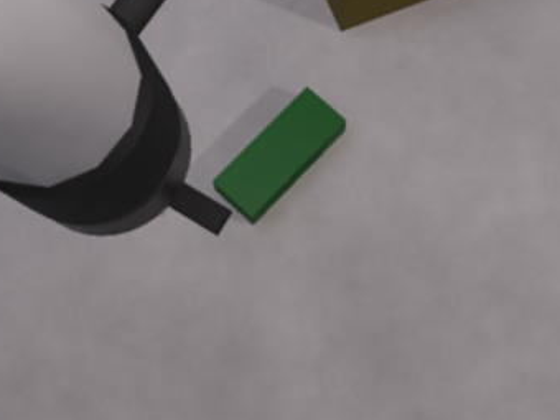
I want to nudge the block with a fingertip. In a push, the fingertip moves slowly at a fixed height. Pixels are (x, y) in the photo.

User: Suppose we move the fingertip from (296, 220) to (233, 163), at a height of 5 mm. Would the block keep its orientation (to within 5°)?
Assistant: No
